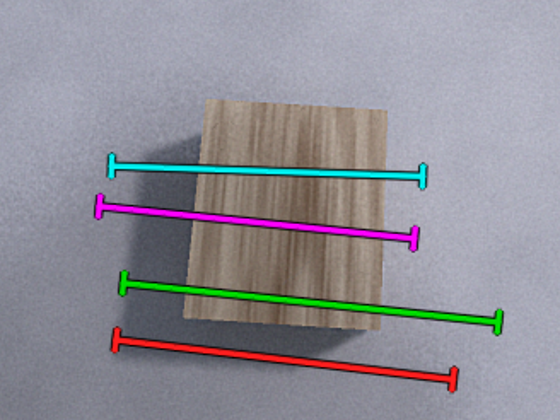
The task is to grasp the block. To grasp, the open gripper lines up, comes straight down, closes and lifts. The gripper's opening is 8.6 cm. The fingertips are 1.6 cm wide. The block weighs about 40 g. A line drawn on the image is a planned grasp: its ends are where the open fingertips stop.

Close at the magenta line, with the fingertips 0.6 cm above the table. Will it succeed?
Yes.
